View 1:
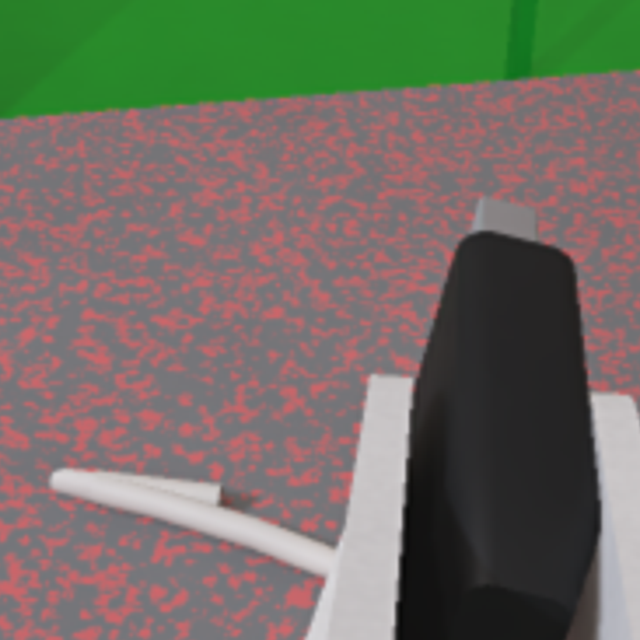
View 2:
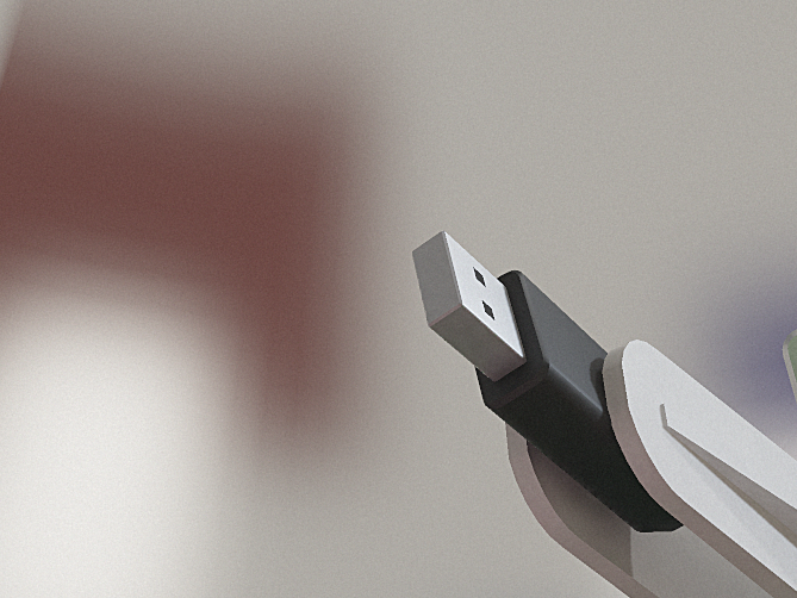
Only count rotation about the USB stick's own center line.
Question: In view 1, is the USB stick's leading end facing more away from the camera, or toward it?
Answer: away
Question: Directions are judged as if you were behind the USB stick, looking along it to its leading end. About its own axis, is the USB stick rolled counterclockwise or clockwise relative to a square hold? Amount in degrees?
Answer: 10 degrees clockwise
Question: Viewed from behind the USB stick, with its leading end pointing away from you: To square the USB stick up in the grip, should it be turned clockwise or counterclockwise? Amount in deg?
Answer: 10 degrees counterclockwise
